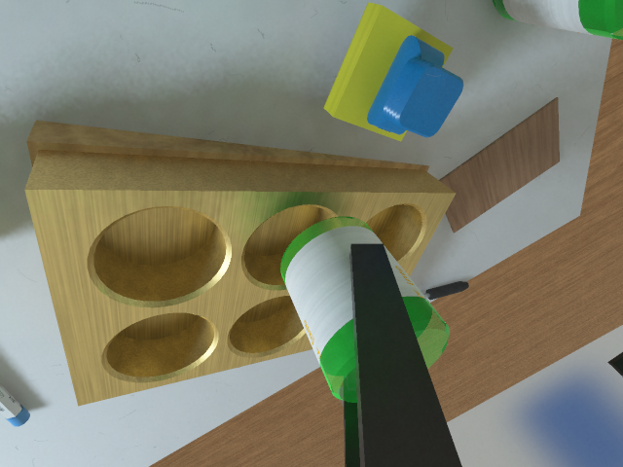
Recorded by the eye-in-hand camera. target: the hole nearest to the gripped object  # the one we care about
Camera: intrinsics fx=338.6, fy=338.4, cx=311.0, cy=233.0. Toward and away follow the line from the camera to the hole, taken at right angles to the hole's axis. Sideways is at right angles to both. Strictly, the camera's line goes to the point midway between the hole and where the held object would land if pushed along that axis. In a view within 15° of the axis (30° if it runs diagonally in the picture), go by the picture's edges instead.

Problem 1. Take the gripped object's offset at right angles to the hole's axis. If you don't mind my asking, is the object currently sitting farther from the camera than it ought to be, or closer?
closer
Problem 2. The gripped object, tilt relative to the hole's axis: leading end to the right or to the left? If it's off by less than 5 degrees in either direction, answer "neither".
neither
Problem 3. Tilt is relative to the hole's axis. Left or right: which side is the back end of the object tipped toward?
Left
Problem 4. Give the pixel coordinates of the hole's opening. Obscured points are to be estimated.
(295, 250)
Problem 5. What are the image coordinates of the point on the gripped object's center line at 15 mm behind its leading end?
(340, 276)
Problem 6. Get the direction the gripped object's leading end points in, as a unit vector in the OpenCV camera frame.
[-0.36, -0.62, 0.70]
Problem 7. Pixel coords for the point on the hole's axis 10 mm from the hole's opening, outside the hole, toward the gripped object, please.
(303, 264)
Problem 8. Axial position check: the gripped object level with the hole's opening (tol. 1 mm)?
No
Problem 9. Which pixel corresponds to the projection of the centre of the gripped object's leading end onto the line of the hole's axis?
(306, 269)
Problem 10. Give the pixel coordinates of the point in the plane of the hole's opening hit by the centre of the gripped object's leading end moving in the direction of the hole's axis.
(314, 236)
